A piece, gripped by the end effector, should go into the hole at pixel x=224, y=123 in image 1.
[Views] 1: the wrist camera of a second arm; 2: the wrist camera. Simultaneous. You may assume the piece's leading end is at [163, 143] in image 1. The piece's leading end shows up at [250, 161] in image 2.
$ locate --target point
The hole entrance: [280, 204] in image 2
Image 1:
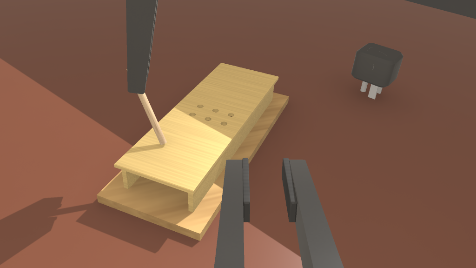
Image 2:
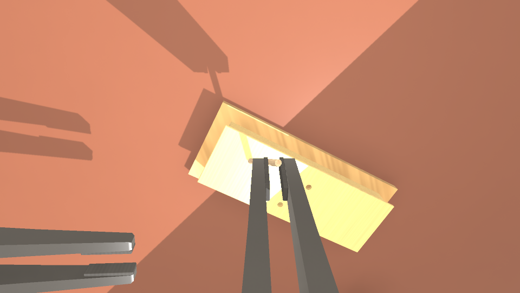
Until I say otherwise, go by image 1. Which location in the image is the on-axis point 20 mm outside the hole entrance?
[225, 97]

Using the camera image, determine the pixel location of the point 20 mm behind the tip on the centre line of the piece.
[150, 113]

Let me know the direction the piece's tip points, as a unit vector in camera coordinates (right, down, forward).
[0.35, 0.89, 0.27]

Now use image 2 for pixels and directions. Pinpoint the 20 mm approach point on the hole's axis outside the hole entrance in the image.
[282, 220]

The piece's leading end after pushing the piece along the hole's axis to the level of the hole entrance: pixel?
[250, 160]

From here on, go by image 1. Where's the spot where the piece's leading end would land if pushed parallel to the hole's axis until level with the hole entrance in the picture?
[163, 144]

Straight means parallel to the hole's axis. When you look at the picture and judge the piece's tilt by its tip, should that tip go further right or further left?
The tip should go further left.

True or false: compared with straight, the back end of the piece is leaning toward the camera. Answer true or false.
false

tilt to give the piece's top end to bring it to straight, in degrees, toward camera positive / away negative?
+21.5°

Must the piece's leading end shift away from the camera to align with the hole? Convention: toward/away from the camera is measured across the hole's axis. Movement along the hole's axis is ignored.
Yes

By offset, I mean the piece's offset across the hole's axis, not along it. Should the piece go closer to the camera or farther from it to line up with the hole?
Farther

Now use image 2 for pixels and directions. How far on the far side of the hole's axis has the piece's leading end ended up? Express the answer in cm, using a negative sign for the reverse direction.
-3.99

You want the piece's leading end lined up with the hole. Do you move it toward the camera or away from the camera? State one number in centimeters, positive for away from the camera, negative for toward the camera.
3.99

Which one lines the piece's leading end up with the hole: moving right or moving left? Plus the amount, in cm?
2.00 cm right

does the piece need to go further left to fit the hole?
no
